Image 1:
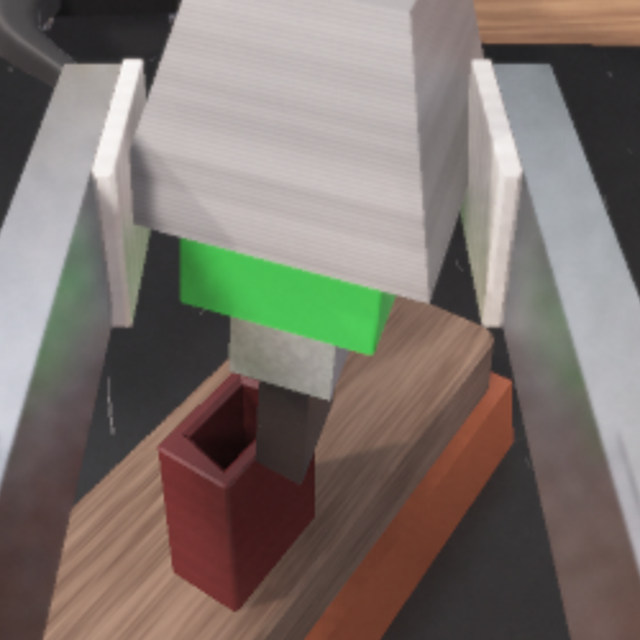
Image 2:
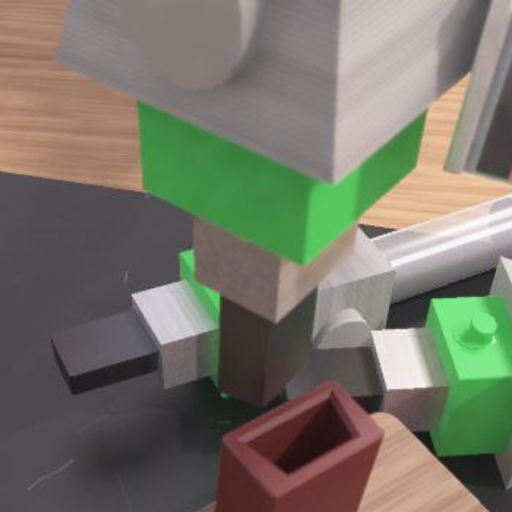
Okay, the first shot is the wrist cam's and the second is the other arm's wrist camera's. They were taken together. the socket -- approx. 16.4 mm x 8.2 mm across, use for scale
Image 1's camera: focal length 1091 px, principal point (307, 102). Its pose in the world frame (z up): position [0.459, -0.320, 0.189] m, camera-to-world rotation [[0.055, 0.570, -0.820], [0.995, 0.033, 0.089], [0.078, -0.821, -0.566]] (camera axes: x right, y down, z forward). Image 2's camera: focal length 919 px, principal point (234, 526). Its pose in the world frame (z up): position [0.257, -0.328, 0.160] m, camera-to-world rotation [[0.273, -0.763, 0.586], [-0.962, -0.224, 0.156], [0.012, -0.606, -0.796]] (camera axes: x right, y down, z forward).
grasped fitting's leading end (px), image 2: (267, 376)
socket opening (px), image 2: (304, 434)
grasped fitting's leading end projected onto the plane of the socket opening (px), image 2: (265, 387)
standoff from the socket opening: 2.7 mm
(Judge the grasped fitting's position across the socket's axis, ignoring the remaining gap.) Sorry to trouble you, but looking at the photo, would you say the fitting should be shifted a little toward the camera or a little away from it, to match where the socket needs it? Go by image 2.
toward
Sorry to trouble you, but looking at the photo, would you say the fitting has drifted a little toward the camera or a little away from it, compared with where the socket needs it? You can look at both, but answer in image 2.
away
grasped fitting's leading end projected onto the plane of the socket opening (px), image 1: (293, 450)
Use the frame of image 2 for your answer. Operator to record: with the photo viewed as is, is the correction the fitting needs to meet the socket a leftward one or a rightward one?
Rightward
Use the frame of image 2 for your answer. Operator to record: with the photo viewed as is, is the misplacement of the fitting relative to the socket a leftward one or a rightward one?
Leftward
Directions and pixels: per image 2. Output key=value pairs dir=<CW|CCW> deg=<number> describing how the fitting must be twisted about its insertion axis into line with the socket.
dir=CW deg=17
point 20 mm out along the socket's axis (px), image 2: (326, 341)
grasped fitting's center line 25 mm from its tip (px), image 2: (277, 238)
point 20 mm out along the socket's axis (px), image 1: (231, 316)
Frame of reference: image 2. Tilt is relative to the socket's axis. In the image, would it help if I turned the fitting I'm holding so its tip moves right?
No
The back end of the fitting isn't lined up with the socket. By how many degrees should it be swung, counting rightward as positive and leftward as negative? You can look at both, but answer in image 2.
+4°
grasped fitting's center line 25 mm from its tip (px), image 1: (303, 310)
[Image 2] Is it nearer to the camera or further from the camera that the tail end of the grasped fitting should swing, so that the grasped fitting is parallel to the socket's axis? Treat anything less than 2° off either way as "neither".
nearer
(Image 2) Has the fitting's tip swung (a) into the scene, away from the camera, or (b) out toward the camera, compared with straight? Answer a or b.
b
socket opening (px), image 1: (237, 417)
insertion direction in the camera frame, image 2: [-0.08, 0.53, 0.84]
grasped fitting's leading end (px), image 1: (293, 437)
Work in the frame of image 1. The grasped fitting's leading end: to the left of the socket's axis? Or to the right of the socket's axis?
right
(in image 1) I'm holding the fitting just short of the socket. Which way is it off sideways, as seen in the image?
Right.
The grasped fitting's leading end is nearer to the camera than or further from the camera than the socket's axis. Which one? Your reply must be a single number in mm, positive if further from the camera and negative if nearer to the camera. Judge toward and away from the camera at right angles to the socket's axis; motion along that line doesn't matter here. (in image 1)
-6.9
